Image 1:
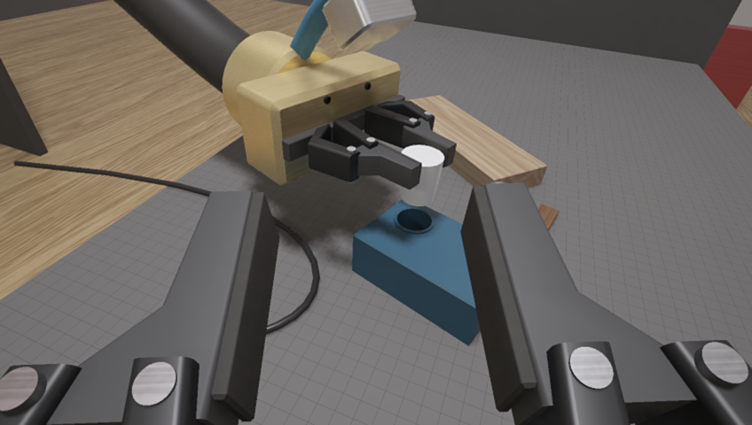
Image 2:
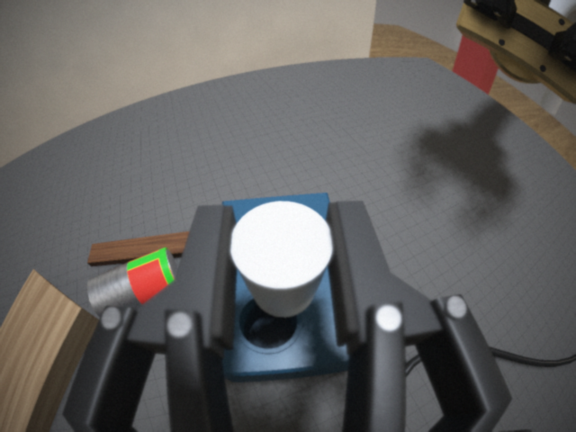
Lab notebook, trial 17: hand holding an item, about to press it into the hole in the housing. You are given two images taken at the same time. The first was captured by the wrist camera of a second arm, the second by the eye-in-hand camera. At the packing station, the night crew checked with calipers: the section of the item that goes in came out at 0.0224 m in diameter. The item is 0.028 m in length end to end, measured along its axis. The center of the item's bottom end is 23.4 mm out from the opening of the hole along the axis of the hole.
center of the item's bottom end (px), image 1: [417, 196]
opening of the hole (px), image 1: [414, 219]
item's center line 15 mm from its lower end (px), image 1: [419, 175]
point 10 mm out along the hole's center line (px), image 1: [416, 207]
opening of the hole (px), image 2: [268, 320]
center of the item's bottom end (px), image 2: [283, 287]
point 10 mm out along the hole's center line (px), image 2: [266, 312]
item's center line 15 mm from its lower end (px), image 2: [282, 266]
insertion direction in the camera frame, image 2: [0.01, 0.61, 0.79]
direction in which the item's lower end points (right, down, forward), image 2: [0.01, 0.60, 0.80]
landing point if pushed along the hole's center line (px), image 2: [284, 311]
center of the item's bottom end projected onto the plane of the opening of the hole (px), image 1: [412, 226]
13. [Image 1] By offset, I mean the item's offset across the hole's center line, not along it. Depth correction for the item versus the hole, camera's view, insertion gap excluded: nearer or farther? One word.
farther
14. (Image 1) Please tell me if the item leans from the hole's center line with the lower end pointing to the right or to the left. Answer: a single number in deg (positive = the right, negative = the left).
0
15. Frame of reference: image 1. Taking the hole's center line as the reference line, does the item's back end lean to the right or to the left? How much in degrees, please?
0°
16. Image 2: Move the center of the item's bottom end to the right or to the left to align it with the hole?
left
